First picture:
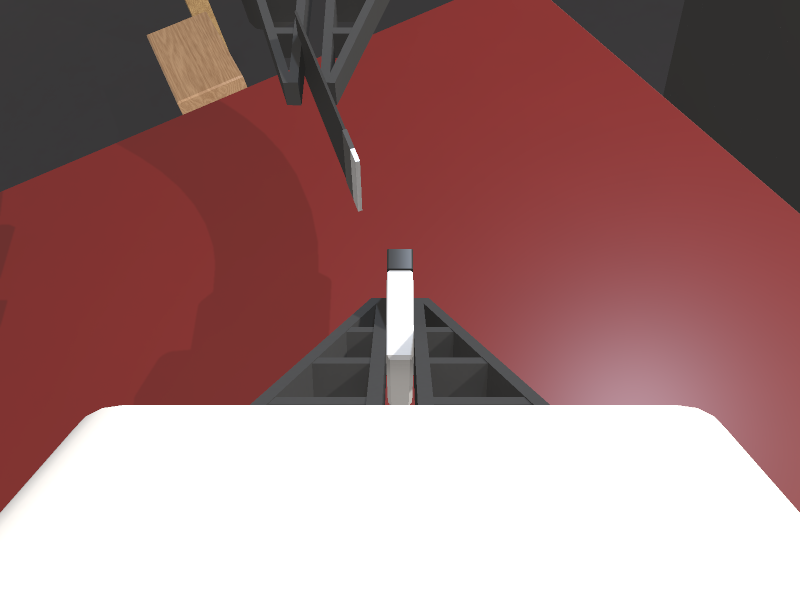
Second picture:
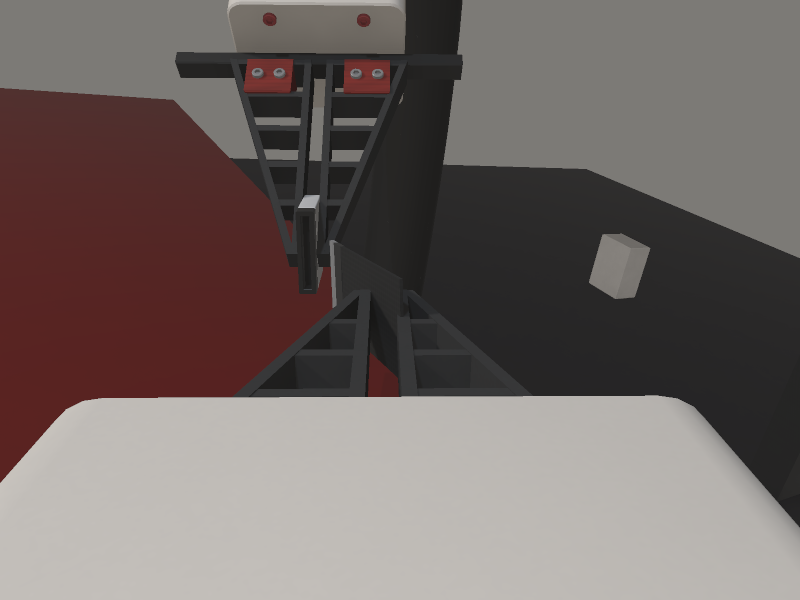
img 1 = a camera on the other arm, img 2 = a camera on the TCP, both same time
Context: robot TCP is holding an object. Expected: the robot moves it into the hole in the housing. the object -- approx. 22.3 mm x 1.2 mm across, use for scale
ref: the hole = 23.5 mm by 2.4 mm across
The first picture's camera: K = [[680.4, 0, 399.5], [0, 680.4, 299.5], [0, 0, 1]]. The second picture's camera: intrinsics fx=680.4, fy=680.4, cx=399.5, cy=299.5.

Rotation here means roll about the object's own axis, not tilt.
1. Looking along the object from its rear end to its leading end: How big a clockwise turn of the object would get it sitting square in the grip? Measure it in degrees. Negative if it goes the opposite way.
1.6

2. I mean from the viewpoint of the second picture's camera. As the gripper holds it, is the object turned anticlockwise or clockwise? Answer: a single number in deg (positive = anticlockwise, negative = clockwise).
1.6

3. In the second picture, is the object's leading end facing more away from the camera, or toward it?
away
